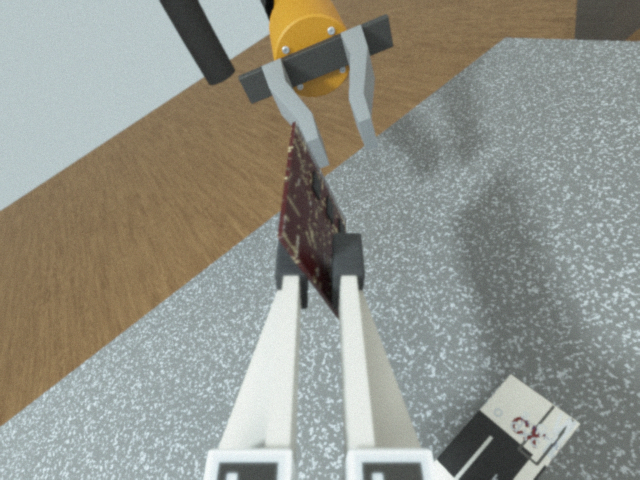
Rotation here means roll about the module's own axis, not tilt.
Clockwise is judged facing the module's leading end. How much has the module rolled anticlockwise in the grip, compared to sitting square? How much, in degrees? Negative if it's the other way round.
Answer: -22.4
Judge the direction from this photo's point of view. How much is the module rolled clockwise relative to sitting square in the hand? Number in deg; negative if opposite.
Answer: -22.4
